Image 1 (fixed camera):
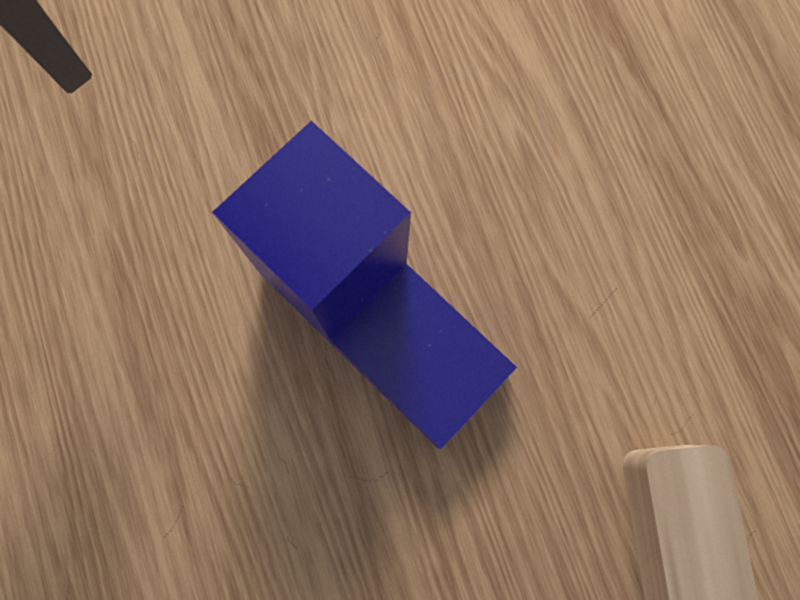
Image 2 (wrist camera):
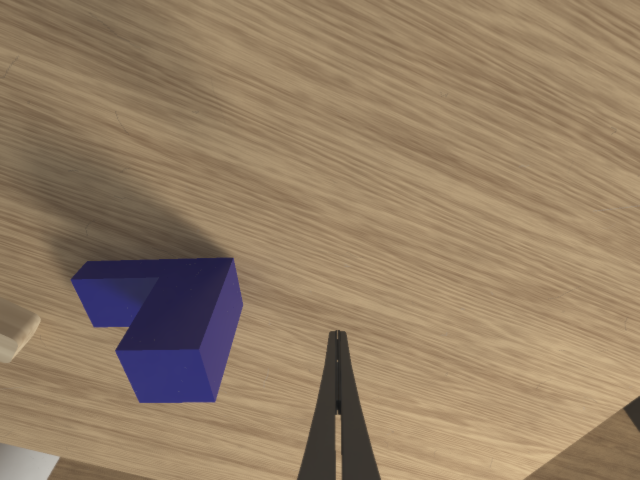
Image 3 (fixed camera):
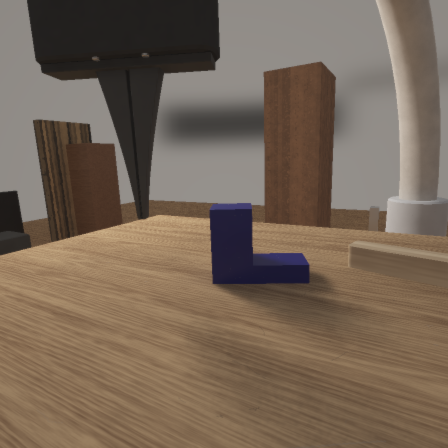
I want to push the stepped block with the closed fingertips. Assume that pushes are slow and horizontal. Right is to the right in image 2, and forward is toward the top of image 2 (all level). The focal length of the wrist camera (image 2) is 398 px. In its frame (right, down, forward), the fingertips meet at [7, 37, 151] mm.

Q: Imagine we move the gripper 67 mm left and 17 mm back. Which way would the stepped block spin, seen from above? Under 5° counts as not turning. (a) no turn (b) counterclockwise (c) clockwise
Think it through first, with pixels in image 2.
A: The push goes from [337, 336] to [172, 362].
In image 2, it goes mostly left.
The center of mass is at [174, 315]. Projected to the push's height, it's at [149, 366].
The push's line passes through the center of mass.
Pushing left, through the center of mass, slides it with almost no turn.
Answer: a

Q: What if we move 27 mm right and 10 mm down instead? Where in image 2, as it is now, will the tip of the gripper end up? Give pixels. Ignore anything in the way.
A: [405, 319]

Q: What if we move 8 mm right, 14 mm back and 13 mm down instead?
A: [356, 339]

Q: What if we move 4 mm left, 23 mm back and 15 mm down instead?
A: [326, 348]

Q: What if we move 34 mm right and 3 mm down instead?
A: [425, 333]

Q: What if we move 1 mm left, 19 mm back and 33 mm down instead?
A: [333, 314]

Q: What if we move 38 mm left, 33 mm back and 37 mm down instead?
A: [260, 327]

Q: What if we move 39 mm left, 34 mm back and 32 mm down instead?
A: [257, 336]
